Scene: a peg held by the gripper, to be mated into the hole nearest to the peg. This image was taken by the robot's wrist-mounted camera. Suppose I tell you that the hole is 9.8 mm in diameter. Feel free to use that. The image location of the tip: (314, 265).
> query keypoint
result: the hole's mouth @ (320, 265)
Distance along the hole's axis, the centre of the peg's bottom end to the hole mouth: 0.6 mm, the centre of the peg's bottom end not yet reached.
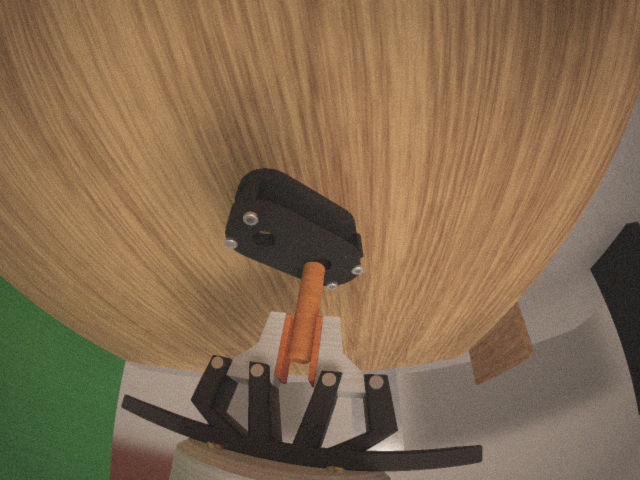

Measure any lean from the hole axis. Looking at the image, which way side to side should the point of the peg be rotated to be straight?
Left
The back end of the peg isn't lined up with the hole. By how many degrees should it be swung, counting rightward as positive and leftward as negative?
+8°
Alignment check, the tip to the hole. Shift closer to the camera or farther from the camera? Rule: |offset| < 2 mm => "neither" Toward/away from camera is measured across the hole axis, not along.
neither
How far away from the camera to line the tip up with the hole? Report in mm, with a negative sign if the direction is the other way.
1
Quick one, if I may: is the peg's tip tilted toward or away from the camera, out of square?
Away
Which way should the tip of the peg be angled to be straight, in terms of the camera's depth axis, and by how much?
Toward the camera, 2°
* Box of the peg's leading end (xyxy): [307, 261, 321, 269]
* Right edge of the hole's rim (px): (331, 264)
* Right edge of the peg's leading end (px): (321, 266)
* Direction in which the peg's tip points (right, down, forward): [0.12, -0.74, 0.66]
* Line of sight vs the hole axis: 55°
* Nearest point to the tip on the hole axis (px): (320, 266)
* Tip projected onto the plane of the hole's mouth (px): (314, 264)
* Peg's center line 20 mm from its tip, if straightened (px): (315, 306)
